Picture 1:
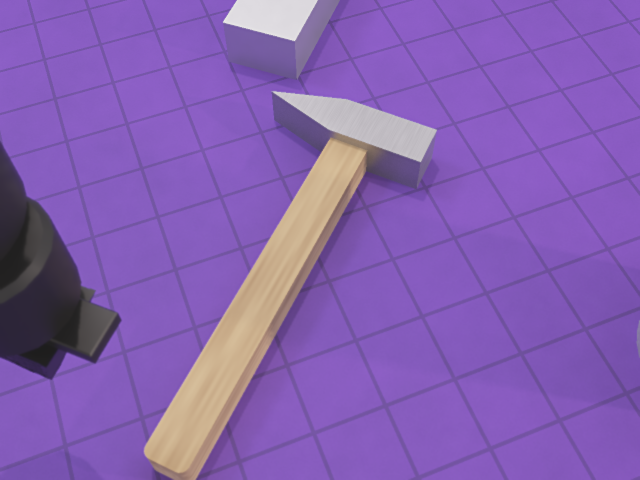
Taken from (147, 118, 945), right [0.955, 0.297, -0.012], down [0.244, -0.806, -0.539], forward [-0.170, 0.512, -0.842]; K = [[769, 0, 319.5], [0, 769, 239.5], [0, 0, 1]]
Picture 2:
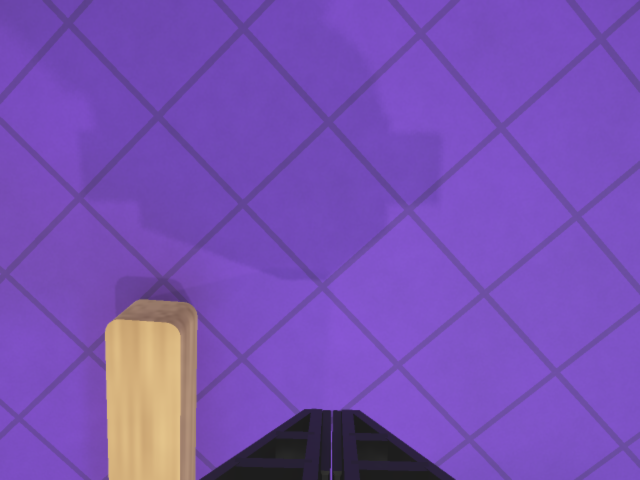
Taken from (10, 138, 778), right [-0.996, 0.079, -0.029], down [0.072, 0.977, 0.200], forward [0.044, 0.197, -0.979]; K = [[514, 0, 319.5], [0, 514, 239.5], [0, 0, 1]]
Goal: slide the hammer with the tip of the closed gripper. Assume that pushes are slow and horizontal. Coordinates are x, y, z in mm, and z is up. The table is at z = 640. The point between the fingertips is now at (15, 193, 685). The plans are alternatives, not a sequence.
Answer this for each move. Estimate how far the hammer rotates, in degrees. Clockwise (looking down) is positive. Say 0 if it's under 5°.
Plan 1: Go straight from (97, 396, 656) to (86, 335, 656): 0
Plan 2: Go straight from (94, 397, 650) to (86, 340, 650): 0
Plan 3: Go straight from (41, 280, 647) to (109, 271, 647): -34
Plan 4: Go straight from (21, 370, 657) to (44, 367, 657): 0
